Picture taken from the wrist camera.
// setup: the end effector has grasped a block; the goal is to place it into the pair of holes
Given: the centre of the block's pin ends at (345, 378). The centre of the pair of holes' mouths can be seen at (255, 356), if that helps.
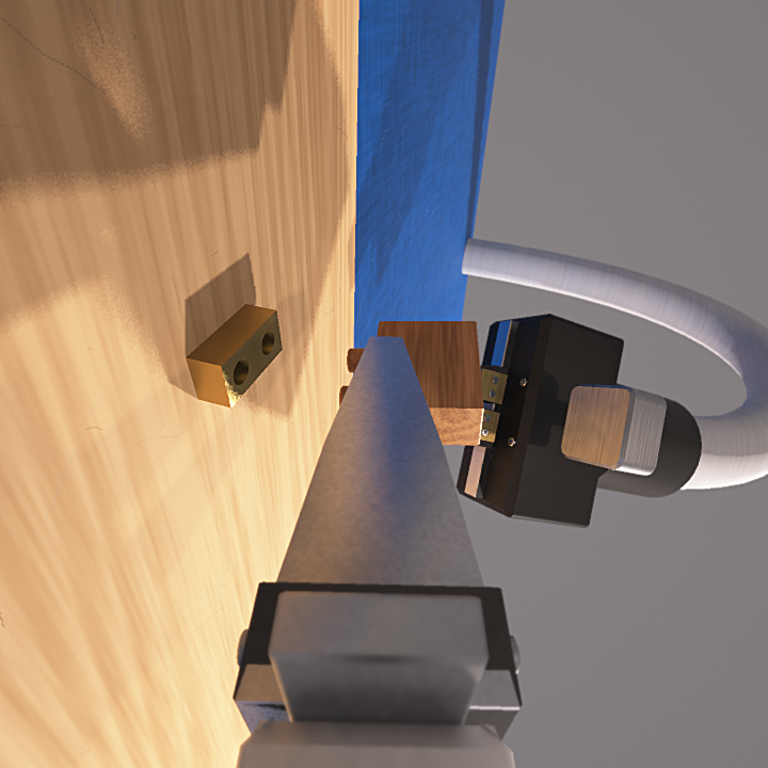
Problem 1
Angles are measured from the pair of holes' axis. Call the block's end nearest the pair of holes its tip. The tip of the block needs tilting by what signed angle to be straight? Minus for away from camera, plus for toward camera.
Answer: -7°
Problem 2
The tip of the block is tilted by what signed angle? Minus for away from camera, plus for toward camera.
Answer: +7°
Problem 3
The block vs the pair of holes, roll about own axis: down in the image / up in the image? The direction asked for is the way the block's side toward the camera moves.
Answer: Down
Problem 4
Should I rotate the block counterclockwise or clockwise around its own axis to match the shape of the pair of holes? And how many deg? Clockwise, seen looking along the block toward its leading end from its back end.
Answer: 7° clockwise
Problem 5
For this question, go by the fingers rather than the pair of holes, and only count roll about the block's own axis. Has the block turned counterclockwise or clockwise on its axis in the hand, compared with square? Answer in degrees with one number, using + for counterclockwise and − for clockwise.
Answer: +7
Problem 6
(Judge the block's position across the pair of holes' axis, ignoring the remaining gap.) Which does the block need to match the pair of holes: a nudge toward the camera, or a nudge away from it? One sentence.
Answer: It needs a nudge toward the camera.
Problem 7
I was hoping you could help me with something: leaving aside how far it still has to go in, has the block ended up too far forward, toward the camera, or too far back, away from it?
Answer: back
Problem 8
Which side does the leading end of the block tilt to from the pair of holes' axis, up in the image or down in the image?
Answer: Down
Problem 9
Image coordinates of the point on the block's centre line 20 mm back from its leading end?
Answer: (404, 379)
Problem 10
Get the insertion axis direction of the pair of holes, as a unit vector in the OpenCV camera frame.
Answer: [-0.95, -0.21, 0.23]
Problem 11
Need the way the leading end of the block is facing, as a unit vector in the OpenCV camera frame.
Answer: [-0.99, -0.01, 0.10]
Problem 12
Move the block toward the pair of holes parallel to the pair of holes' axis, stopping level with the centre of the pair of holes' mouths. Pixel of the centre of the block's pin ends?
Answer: (259, 359)
